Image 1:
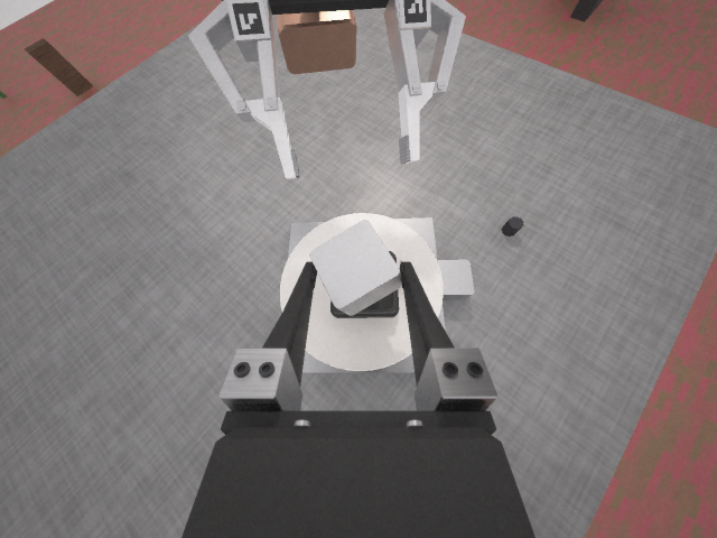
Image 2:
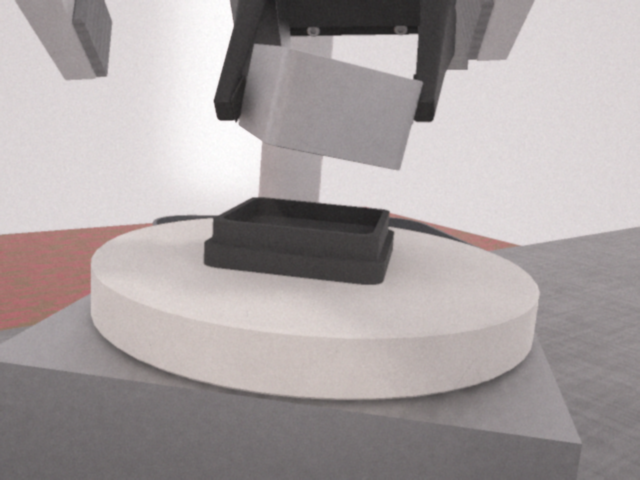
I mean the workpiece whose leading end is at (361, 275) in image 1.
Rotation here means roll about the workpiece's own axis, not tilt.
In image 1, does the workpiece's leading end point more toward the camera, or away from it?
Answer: away

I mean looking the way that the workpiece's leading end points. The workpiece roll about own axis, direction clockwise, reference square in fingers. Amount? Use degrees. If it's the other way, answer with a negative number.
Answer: -28

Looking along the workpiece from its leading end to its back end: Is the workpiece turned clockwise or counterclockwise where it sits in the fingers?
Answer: clockwise

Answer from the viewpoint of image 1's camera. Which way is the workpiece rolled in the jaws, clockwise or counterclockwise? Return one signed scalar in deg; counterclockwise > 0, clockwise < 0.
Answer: 28

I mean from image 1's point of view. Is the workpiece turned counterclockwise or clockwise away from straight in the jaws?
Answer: counterclockwise
